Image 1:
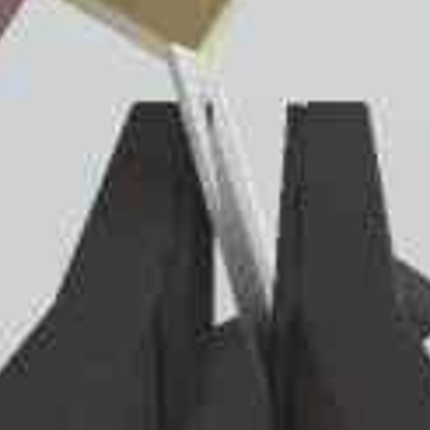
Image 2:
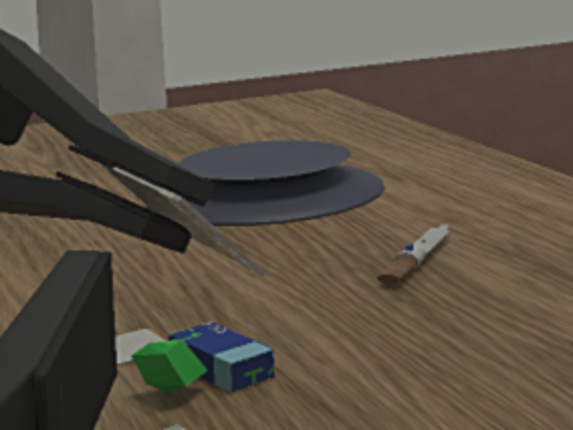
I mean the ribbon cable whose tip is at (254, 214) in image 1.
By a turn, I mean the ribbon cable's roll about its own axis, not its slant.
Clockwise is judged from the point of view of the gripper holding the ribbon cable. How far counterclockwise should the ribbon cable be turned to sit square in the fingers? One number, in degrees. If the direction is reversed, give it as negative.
-16.9

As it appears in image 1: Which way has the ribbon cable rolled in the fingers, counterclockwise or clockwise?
Counterclockwise
